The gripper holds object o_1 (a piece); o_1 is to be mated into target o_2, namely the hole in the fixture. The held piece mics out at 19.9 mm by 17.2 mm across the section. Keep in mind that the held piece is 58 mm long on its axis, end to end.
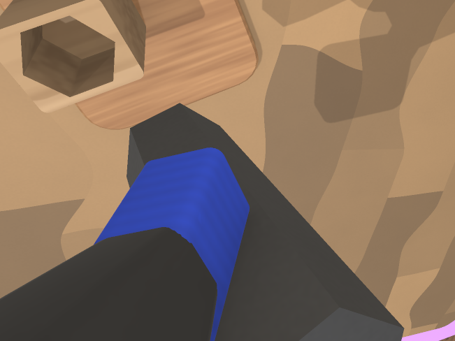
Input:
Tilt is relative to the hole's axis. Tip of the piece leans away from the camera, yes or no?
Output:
Yes
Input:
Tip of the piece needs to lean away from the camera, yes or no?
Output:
No
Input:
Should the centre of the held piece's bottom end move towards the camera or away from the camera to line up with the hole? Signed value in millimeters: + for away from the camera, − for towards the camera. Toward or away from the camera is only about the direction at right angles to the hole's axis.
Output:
-2.4
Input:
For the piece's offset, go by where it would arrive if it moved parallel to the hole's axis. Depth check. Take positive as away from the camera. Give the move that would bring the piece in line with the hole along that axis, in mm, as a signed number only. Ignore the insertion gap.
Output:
-2.4
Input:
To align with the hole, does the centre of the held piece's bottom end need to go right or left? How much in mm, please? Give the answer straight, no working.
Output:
22.5 mm left
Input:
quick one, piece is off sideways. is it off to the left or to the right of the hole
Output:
to the right
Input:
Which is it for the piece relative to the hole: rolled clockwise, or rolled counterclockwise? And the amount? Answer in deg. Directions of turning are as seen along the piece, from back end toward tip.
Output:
1.1 degrees clockwise
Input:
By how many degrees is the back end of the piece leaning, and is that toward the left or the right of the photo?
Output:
7.6°, toward the right.
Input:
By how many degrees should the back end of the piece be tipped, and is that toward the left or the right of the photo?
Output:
7.6°, toward the left.
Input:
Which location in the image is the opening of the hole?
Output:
(69, 58)
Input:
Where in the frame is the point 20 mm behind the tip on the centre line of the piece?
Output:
(202, 198)
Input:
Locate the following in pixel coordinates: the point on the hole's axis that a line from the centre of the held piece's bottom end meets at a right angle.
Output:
(42, 132)
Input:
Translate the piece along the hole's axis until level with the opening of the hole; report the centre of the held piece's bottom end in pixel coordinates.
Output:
(171, 79)
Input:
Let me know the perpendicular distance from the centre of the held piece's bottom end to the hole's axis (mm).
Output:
22.6
